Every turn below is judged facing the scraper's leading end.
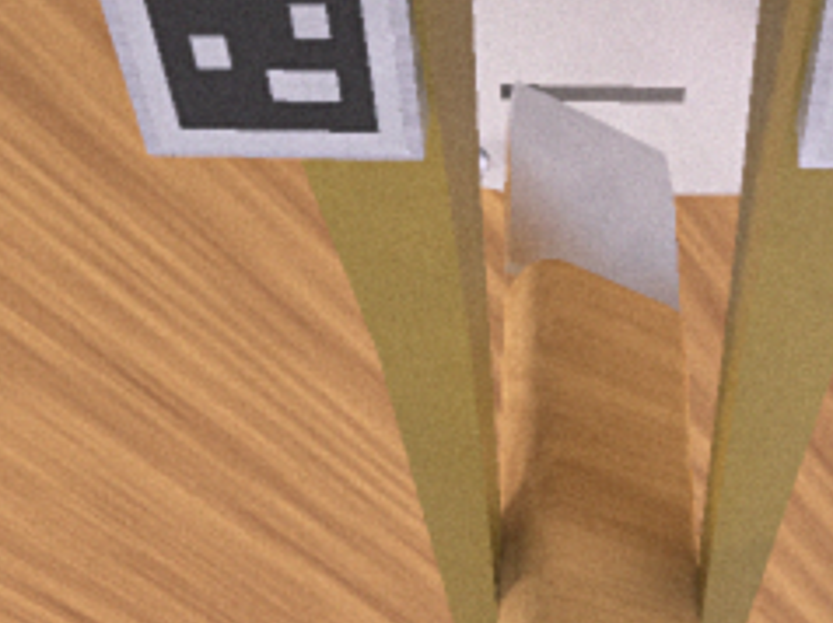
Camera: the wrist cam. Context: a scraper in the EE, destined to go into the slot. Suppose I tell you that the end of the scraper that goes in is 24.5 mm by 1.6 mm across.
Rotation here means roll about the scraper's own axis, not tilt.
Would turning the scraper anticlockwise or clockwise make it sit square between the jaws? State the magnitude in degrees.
clockwise, 30°
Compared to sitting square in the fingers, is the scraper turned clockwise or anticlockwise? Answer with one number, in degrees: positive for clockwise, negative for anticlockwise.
-30
